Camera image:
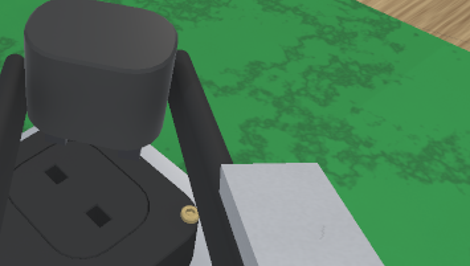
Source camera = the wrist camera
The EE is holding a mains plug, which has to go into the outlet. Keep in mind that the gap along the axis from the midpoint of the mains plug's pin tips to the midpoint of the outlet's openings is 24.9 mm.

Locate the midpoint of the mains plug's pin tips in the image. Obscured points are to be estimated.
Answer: (92, 147)
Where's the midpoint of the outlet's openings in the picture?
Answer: (76, 194)
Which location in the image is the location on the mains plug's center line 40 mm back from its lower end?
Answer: (100, 44)
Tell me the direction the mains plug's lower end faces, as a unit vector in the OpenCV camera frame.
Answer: [-0.03, 0.73, 0.68]
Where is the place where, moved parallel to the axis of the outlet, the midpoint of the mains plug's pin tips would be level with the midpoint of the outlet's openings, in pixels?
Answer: (94, 199)
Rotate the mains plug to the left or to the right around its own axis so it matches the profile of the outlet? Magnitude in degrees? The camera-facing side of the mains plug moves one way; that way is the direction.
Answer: Left, 37°
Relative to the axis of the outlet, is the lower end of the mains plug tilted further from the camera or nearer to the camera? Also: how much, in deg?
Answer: Further, 1°
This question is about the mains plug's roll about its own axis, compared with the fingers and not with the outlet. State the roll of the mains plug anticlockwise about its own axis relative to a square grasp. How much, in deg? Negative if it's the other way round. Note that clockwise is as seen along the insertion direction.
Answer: -14
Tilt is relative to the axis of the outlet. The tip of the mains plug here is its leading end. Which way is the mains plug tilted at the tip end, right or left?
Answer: Left
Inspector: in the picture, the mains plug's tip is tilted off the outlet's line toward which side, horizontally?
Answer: Left
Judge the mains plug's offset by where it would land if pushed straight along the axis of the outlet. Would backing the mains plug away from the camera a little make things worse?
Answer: No
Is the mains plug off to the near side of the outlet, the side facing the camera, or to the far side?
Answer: near
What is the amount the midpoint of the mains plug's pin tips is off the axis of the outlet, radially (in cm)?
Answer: 0.6 cm
